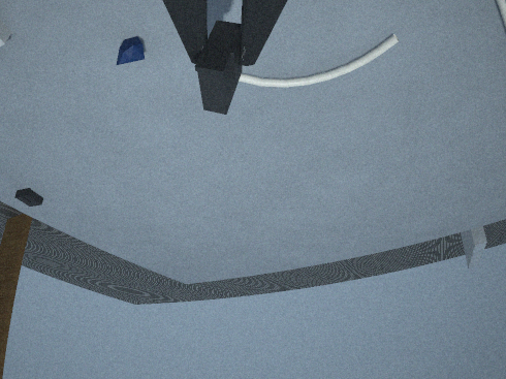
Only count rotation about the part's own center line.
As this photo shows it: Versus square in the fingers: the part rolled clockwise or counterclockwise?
clockwise
